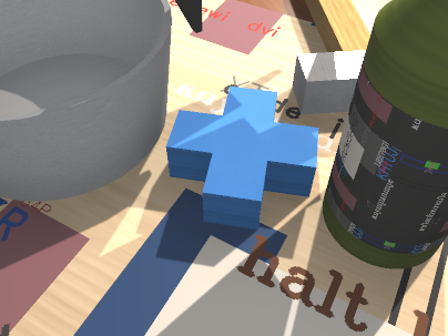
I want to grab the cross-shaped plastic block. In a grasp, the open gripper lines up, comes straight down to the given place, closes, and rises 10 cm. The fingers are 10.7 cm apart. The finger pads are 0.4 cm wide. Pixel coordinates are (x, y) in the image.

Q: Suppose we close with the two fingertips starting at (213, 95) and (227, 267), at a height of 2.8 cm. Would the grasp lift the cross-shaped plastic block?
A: No
